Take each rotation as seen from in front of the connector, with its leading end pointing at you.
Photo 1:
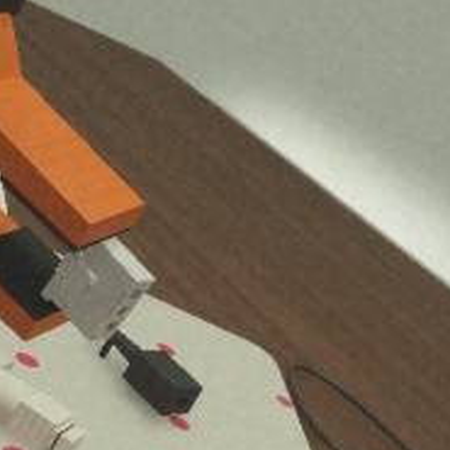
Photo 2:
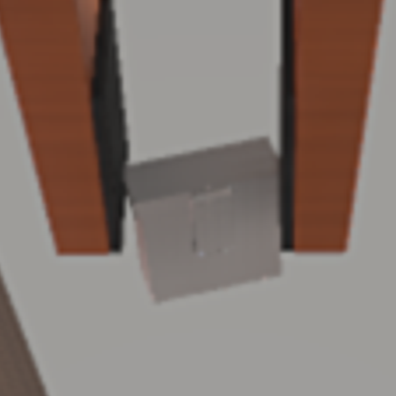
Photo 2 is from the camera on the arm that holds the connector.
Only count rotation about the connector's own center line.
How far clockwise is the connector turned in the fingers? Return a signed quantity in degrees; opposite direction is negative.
15.2
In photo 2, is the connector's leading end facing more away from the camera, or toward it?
Away
